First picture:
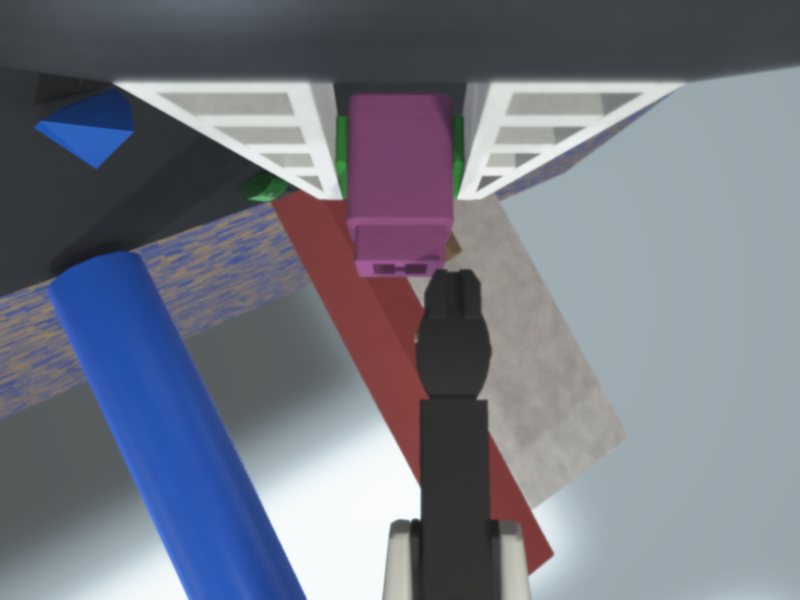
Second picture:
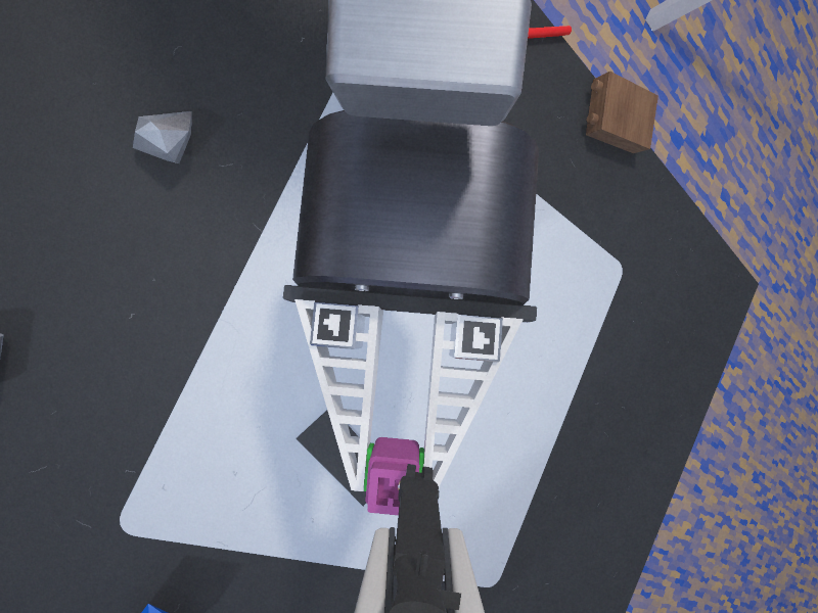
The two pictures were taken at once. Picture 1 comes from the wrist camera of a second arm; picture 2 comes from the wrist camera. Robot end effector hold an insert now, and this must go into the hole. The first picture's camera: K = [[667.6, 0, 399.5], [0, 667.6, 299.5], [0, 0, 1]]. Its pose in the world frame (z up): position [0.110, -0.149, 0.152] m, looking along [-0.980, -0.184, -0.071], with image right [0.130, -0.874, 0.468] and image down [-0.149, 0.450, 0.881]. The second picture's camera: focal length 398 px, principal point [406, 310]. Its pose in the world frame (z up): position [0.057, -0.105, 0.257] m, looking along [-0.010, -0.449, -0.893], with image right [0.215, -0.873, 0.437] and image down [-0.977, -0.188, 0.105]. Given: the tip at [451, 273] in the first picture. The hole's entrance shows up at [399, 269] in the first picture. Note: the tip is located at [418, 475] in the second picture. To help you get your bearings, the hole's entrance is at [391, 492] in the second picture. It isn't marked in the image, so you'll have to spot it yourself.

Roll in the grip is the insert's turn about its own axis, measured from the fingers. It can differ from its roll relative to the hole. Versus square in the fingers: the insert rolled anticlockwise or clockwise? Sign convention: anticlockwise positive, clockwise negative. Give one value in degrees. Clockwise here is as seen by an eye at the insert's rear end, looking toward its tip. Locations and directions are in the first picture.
-9
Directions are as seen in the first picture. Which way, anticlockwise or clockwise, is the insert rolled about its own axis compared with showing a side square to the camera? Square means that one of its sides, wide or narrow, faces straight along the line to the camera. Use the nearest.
Clockwise
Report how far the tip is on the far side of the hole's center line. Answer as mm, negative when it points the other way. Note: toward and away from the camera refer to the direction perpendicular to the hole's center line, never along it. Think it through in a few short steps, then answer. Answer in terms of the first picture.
The first picture: tip at [451, 273], hole at [399, 269]
The second picture: tip at [418, 475], hole at [391, 492]
Let g be the gap along the axis, d the offset away from the first picture's camera, and s the offset to the right in the first picture
s ≈ 8.9 mm
In the first picture it looks 0.6 mm out along the axis: 0.98 g + 0.2 d - 0.01 s = 0.6
In the second picture it looks -6.5 mm out along the axis: 0.42 g + 0.9 d - 0.09 s = -6.5
Solving: g = 2.2 mm, d = -7.4 mm
Final answer: -7.4
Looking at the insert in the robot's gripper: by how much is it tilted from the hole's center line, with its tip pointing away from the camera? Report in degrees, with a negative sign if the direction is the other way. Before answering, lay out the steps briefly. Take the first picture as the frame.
Tip at [451, 273]
30 mm back along its center line: [453, 456]
If it were straight, that would be at [453, 455]
The difference has a component of 0.6 px nearer to the camera
At about 0.57 px/mm, that's 0.6 / 0.57 = 1.1 mm
Its rear end leans asin(1.1 / 30) = 2° that way, so its tip points further from the camera
Final answer: 2
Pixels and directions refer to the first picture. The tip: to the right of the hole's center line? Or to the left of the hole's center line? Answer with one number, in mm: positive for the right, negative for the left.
8.9
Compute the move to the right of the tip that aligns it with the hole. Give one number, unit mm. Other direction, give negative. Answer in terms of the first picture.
-8.9
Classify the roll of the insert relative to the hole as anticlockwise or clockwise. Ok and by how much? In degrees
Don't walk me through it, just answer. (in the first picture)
Clockwise, 4°
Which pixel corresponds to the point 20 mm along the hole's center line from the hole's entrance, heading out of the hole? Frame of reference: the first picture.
[399, 381]
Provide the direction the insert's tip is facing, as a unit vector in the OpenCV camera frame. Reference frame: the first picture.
[0.00, -0.98, 0.19]
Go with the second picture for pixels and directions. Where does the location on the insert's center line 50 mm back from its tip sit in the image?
[418, 564]
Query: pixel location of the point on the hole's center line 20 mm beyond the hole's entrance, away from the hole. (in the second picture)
[386, 523]
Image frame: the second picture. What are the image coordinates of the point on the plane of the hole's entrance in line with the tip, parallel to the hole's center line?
[418, 472]
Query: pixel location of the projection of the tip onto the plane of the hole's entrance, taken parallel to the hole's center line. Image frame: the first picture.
[451, 260]
